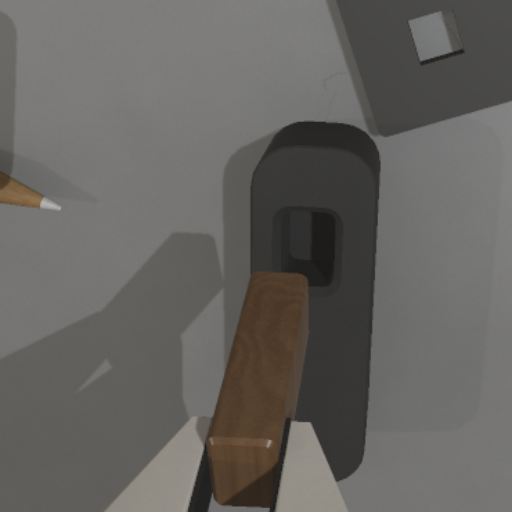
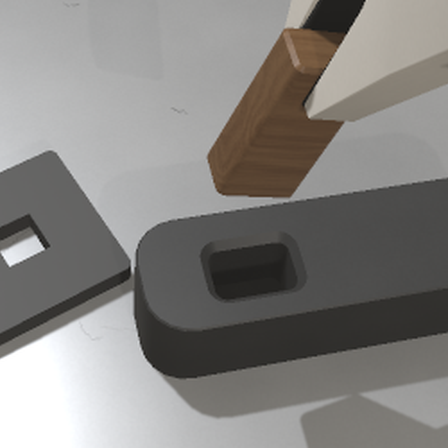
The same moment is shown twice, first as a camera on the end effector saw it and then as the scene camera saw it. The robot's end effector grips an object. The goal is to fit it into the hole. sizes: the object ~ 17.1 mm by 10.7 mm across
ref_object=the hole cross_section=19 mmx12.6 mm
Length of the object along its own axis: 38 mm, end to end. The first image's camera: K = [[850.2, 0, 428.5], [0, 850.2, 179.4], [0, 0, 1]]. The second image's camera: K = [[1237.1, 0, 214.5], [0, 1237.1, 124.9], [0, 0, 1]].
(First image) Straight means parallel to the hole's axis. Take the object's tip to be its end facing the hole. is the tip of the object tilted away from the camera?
no
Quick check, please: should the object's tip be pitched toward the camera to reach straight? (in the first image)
No
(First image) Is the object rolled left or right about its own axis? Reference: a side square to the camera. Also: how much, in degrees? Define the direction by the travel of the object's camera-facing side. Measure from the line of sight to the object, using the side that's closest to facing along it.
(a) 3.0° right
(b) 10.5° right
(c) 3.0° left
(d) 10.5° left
d
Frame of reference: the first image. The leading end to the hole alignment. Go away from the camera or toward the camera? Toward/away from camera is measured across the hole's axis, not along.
Away
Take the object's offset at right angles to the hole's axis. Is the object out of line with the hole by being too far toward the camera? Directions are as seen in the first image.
Yes
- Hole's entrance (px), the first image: [307, 252]
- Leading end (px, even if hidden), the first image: [280, 303]
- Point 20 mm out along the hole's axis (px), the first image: [296, 289]
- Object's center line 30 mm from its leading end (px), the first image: [253, 432]
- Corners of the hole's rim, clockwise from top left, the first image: [280, 212], [335, 215], [332, 290], [279, 288]
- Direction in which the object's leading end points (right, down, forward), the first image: [0.01, -0.58, 0.81]
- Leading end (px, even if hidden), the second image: [248, 177]
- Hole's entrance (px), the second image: [253, 266]
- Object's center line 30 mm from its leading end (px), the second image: [312, 80]
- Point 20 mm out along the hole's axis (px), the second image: [262, 216]
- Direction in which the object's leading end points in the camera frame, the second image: [-0.37, 0.62, 0.70]
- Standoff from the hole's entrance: 37 mm
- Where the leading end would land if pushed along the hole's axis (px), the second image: [232, 273]
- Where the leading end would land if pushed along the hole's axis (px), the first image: [303, 232]
